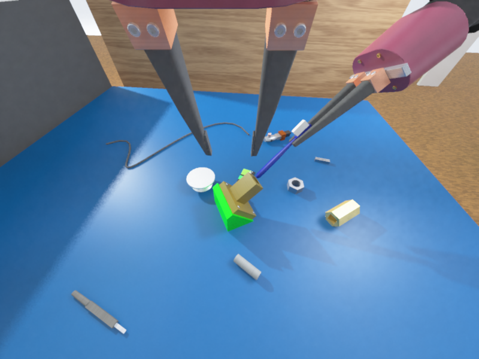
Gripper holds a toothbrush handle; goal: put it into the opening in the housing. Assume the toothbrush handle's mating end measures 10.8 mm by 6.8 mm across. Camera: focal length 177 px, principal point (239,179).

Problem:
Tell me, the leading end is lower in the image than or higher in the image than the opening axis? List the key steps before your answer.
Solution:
Leading end at (256,177), opening at (255,180)
Gap along the axis ≈ 1.7 mm
Pushed straight in, it lands at (255,177)
Its miss has a component of 1.7 px up in the image
Scale that way ≈ 0.66 px/mm
Offset = 1.7 / 0.66 = 2.6 mm
Final answer: Higher

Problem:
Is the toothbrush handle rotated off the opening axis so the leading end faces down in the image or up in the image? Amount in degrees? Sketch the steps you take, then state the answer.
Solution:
Leading end at (256,177)
50 mm back along its center line: (280,153)
If it were straight, that would be at (282,155)
The difference has a component of 2.3 px up in the image
At about 0.68 px/mm, that's 2.3 / 0.68 = 3.4 mm
Its tail end leans asin(3.4 / 50) = 4° that way, so its leading end points down in the image
Final answer: 4° down
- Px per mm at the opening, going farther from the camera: 0.1
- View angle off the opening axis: 79°
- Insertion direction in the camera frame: [-0.72, 0.64, 0.25]
